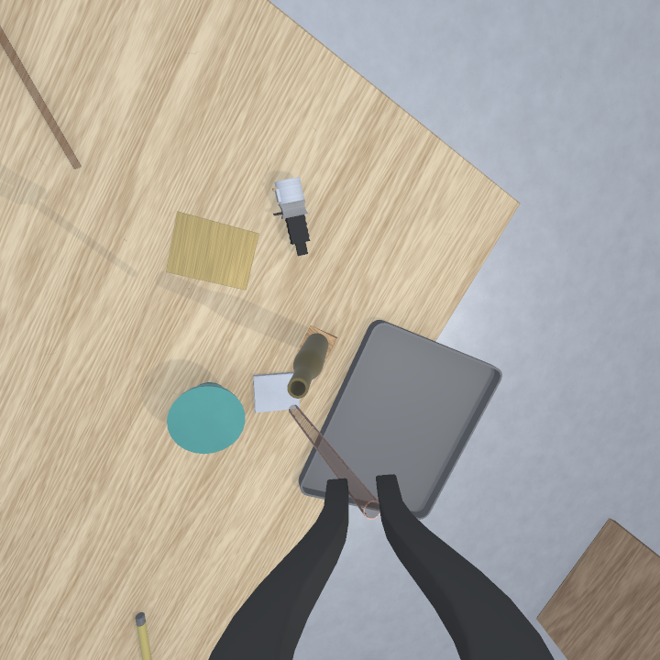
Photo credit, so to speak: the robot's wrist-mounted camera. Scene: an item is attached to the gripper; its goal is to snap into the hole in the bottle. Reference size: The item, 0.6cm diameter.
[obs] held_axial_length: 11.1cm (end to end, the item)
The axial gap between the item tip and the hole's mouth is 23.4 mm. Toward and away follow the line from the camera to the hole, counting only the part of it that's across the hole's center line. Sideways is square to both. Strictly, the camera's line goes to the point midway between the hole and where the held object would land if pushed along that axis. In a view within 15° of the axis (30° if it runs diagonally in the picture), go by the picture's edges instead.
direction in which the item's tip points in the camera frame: [-0.30, -0.08, 0.95]

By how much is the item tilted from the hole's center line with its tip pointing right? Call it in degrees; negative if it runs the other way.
-17
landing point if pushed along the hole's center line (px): (298, 397)
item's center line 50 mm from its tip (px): (317, 440)
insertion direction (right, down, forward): [0.04, -0.14, 0.99]

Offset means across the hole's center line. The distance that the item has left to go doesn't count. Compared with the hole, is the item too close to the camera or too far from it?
Too far

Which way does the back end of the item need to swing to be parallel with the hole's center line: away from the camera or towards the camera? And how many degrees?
away, 11°

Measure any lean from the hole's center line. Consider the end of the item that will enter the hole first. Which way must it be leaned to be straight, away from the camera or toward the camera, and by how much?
Toward the camera, 11°
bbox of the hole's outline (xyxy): [290, 380, 305, 395]
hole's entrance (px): (297, 388)
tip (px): (293, 409)
